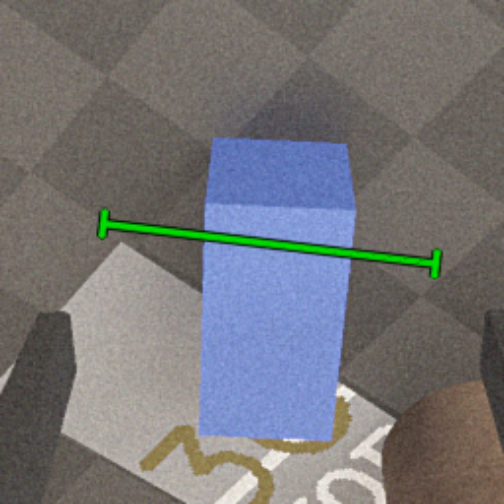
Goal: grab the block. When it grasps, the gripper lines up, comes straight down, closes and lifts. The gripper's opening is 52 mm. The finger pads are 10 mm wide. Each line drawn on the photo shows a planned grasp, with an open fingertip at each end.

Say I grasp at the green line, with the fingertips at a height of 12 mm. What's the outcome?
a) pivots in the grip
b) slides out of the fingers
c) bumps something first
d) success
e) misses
d
